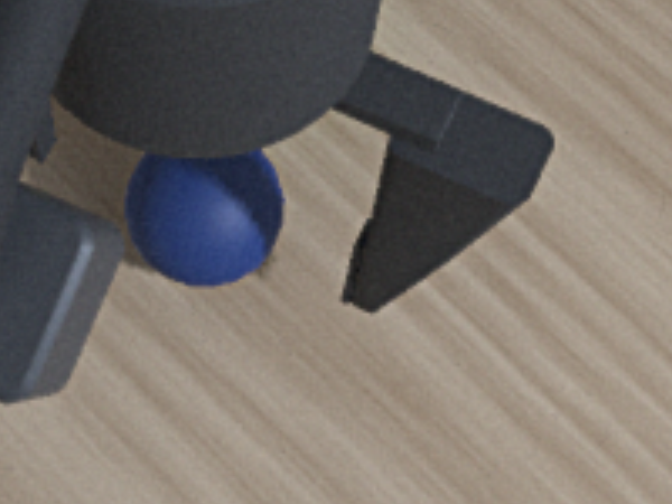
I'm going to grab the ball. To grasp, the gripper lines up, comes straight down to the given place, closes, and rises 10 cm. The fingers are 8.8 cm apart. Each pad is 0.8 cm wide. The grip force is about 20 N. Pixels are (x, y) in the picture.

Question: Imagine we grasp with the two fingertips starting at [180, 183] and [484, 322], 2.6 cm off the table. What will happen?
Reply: A finger hits the ball on the way in.
